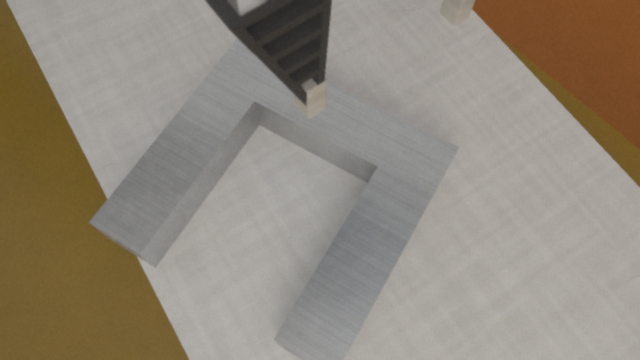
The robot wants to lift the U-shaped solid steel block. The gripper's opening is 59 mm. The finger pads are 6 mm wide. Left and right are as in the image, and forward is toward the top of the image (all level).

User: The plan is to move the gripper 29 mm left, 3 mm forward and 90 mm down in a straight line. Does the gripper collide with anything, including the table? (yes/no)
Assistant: yes
